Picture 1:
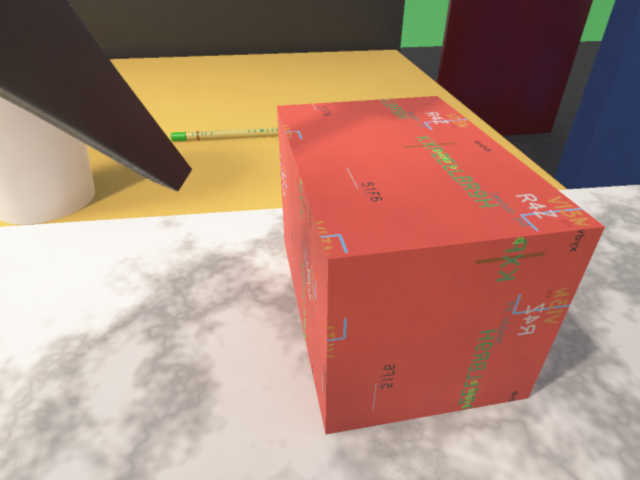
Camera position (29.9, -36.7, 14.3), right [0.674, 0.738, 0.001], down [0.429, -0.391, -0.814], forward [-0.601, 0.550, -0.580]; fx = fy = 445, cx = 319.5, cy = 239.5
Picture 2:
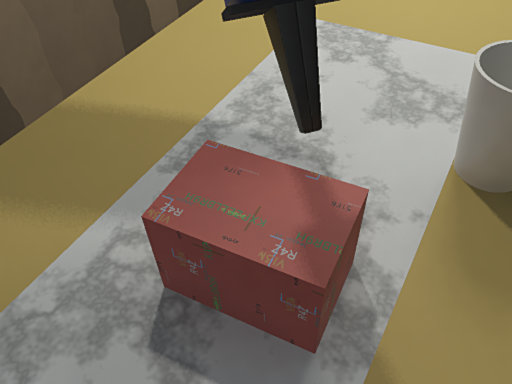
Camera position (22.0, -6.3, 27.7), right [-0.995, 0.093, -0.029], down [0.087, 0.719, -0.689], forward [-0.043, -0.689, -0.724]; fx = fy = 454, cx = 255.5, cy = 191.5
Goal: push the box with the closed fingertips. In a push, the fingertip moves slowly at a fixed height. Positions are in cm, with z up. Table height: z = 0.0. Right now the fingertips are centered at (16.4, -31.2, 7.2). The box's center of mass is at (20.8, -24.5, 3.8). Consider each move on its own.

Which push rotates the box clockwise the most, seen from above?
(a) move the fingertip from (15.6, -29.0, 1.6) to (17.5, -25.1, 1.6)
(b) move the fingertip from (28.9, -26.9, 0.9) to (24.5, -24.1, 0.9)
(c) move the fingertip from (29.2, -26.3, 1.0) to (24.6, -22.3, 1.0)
(a)
